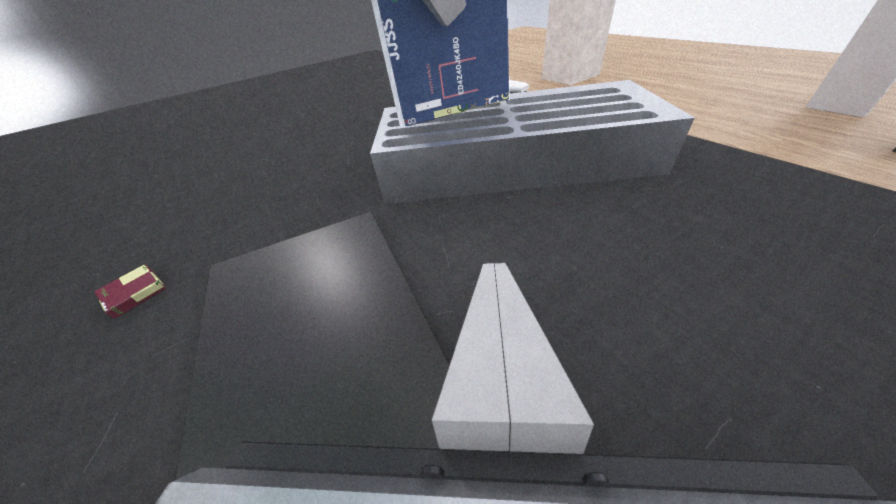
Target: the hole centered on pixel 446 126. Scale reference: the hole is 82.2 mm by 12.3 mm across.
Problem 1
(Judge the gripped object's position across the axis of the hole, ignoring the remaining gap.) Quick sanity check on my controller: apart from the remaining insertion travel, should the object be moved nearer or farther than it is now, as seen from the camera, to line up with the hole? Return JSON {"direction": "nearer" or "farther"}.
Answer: {"direction": "nearer"}

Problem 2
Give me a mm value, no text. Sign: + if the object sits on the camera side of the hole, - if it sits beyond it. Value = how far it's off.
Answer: -13.9

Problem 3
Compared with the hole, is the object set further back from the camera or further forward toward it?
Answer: Further back

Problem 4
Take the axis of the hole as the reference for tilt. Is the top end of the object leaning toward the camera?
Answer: No

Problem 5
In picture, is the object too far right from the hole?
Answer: Yes

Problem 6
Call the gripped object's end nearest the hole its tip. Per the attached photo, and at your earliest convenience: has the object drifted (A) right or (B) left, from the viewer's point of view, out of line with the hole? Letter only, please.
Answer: A

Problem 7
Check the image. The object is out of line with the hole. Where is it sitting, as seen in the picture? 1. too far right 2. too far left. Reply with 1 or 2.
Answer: 1

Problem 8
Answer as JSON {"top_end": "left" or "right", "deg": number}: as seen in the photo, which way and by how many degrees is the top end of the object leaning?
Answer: {"top_end": "left", "deg": 2.6}

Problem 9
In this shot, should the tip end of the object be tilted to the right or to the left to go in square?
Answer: It should be tilted to the left.

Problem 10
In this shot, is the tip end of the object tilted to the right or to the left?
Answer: It's tilted to the right.
